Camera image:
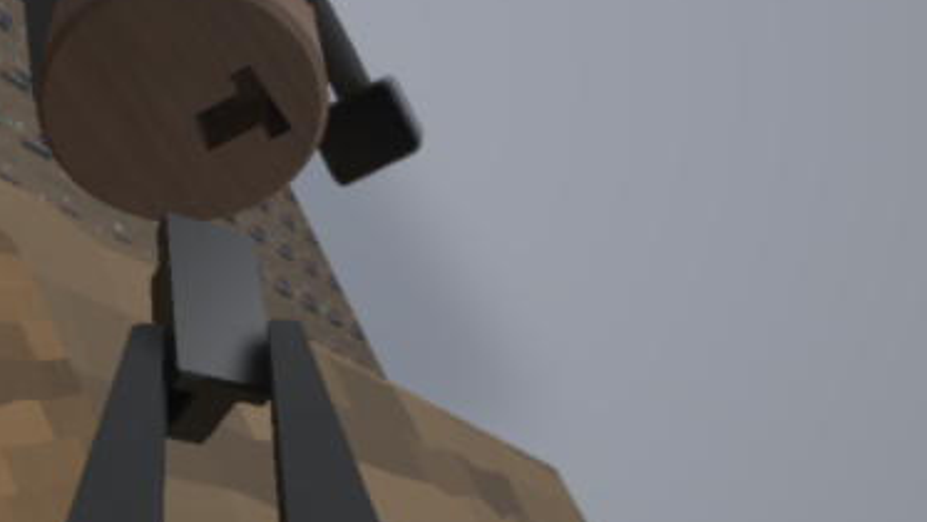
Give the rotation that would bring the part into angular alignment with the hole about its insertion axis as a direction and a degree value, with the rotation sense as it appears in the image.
clockwise 32.9 deg
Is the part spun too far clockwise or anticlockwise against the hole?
anticlockwise
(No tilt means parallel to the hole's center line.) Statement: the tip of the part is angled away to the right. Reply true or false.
false
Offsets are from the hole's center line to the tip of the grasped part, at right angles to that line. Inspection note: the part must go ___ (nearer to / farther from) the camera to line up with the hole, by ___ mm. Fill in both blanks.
Nearer to, 6.3 mm
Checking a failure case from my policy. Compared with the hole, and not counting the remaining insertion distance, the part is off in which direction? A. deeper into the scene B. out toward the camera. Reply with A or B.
A
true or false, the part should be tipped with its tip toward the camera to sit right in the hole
false
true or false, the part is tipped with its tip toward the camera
true
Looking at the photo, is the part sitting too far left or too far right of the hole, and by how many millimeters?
Too far left, 7.8 mm
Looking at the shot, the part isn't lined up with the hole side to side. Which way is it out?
Left
